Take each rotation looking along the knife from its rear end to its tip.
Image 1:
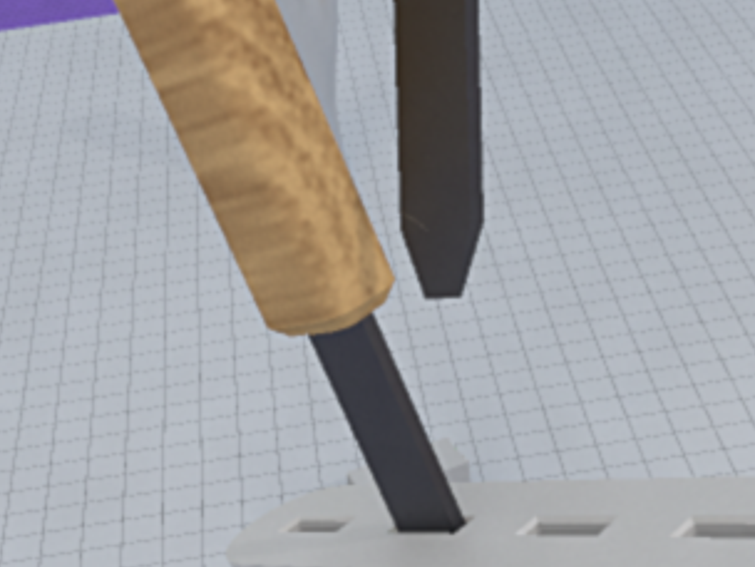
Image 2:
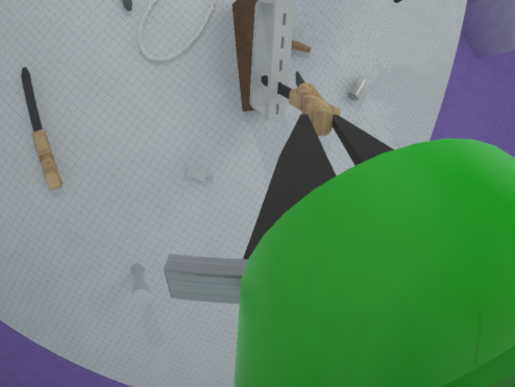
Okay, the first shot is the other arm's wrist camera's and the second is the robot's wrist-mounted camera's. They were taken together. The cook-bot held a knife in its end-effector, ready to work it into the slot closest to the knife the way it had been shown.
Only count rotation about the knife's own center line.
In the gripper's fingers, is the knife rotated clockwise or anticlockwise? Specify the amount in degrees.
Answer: 0°
